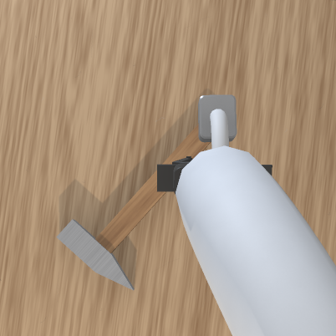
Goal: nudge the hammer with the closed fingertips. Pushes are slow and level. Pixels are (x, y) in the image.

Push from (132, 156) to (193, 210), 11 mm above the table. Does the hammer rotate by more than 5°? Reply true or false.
true
